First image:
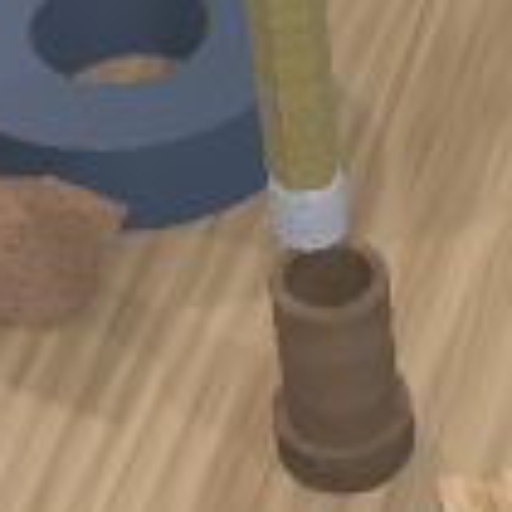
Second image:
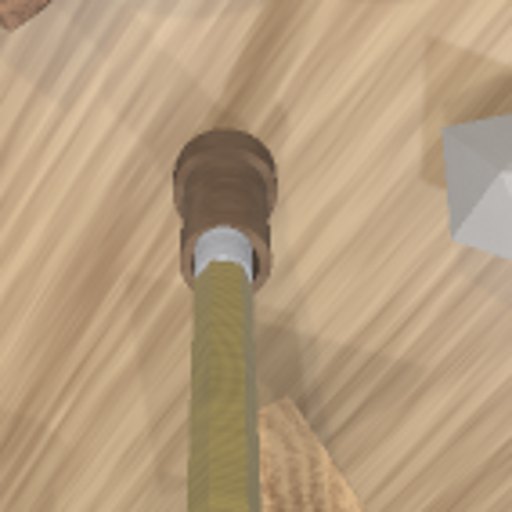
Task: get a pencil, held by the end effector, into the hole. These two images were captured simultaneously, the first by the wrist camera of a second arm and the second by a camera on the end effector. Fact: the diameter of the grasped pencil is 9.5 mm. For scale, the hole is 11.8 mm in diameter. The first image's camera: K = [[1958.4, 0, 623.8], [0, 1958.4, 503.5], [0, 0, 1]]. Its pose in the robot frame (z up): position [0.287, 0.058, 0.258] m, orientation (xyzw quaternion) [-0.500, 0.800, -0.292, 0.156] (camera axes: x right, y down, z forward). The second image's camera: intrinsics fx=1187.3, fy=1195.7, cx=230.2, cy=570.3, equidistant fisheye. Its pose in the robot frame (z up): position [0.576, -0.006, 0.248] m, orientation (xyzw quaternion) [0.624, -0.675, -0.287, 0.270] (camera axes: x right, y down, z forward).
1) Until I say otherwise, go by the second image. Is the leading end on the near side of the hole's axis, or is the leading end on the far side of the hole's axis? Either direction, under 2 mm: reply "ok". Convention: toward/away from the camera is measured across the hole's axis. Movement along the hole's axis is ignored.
Near side

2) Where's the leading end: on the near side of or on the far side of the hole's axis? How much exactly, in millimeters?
Near side, 5 mm

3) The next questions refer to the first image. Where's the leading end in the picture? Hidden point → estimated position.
(311, 230)

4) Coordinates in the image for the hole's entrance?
(328, 276)

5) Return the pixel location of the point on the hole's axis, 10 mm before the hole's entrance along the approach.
(322, 220)

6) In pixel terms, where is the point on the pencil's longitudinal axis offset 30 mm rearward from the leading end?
(291, 49)

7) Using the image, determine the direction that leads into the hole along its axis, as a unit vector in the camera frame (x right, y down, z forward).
[-0.04, 0.62, 0.78]

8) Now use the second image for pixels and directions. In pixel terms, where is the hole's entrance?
(225, 264)

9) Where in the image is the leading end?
(223, 248)

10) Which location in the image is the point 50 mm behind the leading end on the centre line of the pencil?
(224, 441)

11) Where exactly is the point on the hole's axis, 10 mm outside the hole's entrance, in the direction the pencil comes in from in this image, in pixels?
(225, 296)

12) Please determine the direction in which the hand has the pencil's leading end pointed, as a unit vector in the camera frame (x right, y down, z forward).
[-0.01, -0.72, 0.69]

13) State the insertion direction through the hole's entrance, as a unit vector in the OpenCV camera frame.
[-0.01, -0.72, 0.69]

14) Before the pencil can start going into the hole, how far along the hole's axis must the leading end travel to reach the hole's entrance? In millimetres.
4 mm

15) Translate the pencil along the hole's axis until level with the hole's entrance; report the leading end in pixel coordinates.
(223, 238)

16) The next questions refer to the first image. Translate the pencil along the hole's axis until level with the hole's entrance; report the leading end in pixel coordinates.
(313, 249)

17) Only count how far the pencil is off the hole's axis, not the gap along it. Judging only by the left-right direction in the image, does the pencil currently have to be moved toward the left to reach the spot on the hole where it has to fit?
No

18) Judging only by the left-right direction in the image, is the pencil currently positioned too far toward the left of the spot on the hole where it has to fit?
Yes
